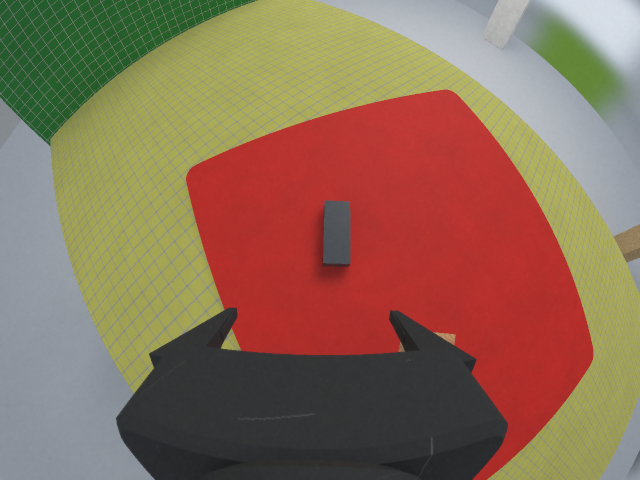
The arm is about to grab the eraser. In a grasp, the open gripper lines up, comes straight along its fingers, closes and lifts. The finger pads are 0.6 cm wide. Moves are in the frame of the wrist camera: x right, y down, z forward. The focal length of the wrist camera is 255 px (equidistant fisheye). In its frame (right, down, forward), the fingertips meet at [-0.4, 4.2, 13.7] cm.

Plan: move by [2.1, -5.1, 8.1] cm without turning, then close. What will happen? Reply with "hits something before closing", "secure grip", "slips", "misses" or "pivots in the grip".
secure grip

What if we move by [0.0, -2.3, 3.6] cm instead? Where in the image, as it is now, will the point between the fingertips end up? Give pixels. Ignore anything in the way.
[314, 268]

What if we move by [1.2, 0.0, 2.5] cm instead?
[333, 304]

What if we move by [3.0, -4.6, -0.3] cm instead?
[368, 231]

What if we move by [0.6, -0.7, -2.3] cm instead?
[324, 314]
